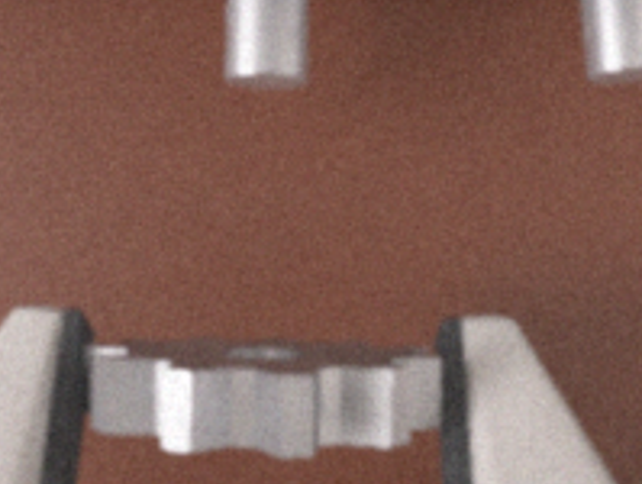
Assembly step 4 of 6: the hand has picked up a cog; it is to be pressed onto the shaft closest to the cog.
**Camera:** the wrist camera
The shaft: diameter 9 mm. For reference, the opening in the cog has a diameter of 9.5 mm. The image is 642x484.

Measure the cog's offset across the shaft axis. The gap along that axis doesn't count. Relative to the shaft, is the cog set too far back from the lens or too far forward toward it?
Too far back from the lens, 3.6 mm.
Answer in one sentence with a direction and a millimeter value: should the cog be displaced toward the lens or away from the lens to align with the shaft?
It should be displaced 3.6 mm toward the lens.
